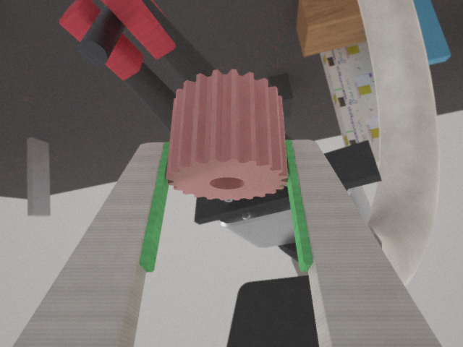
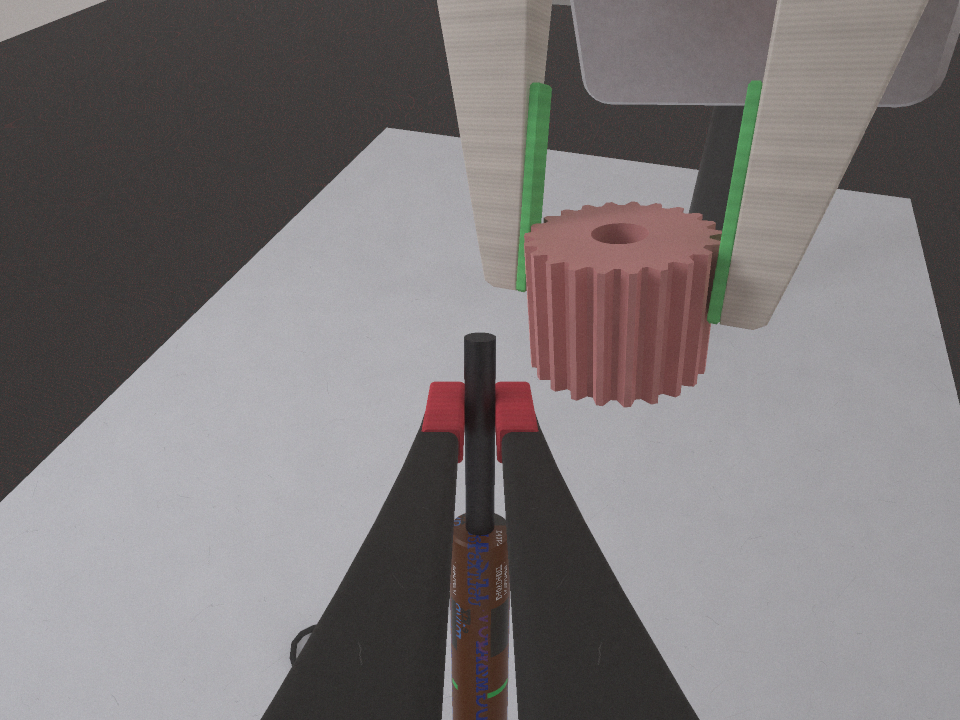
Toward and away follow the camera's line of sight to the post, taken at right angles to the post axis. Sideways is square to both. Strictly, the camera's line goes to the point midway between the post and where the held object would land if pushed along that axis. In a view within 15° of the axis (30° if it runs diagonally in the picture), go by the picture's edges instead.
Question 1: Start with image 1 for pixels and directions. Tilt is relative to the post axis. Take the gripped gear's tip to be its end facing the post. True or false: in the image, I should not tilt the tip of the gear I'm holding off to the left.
True
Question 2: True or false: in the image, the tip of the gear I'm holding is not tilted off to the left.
False
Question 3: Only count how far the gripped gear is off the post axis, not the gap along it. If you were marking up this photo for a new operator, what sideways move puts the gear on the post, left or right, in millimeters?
Left, 32.3 mm
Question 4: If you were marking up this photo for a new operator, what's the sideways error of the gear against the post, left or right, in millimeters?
Right, 32.3 mm
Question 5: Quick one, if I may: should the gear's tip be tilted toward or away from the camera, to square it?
Away
